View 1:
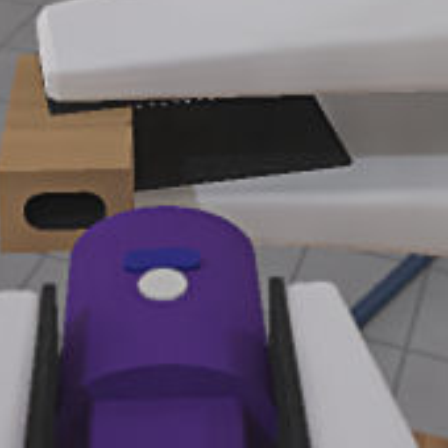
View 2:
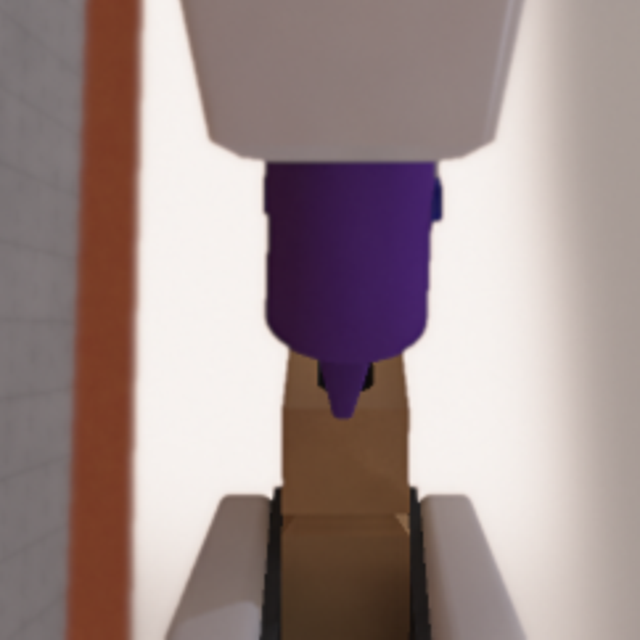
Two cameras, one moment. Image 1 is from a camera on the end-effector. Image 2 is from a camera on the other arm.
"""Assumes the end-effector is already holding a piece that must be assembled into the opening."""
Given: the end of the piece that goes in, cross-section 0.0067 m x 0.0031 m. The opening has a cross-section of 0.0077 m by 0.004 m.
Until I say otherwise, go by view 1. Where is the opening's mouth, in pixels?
(65, 211)
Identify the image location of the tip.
(161, 218)
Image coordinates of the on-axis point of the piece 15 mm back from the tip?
(164, 325)
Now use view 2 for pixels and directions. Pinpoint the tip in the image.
(342, 409)
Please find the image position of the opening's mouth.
(345, 370)
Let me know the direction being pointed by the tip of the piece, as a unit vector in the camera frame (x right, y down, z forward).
[-0.04, 0.99, 0.12]
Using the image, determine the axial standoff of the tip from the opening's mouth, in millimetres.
1
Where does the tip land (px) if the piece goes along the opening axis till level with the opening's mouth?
(342, 427)
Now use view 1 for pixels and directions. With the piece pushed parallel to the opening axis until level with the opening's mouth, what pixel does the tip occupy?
(161, 210)
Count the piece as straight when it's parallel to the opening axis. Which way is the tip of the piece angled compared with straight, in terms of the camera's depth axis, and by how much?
Away from the camera, 2°
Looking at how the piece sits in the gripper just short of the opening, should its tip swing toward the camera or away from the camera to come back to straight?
Its tip should swing 2° toward the camera.
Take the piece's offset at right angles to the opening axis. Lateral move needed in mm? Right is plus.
-9 mm
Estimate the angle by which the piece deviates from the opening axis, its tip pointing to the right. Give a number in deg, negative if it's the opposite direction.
0
